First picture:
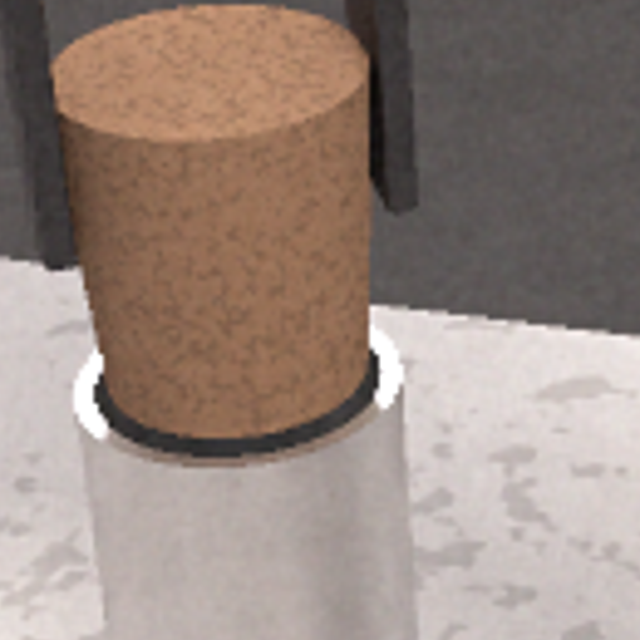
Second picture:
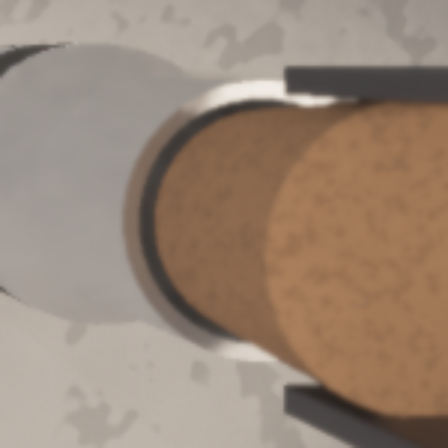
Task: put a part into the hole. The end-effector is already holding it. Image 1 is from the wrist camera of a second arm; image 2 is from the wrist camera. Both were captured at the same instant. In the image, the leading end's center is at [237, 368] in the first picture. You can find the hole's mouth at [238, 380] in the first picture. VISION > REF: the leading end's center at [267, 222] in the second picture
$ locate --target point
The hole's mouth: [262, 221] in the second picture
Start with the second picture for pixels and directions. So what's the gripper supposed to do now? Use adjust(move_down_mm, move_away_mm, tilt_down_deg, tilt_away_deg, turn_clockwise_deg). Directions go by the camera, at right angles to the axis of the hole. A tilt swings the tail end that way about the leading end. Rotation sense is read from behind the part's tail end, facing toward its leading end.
adjust(0.0, 0.1, 0, 0, 0)
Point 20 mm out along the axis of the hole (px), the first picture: [220, 201]
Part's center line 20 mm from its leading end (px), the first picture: [219, 189]
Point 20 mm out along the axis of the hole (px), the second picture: [349, 241]
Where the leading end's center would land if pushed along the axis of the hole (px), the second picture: [262, 220]
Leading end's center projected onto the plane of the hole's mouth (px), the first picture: [239, 379]
